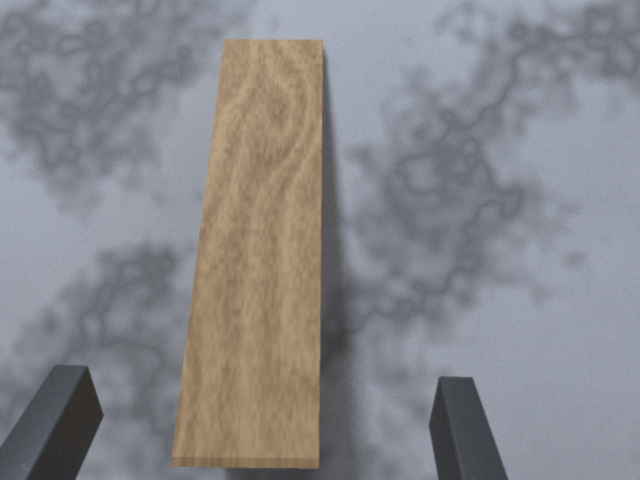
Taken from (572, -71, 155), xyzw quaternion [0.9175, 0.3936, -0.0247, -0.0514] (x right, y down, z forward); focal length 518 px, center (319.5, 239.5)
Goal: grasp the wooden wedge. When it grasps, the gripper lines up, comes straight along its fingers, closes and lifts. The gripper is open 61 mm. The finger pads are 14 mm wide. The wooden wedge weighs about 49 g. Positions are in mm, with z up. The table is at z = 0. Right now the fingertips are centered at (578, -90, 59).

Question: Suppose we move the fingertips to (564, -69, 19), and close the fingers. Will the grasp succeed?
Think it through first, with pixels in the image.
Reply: Open fingertips: (189, 265) and (421, 272)
Their height above the table: 19 mm
Way in: clear.
The fingers overlap it by 29 mm from their tips.
Width at the pads: 30 mm
Once gripped, the pads press on it head-on.
Weight: about 49 g
Center of mass: (264, 277)
The pads can hold that.
Answer: Yes.

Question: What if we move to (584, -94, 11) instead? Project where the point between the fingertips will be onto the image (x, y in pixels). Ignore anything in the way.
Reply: (291, 390)

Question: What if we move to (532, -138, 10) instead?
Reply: (45, 362)

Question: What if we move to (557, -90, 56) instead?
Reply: (191, 313)

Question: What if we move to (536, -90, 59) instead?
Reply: (112, 230)

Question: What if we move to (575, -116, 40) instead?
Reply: (178, 457)
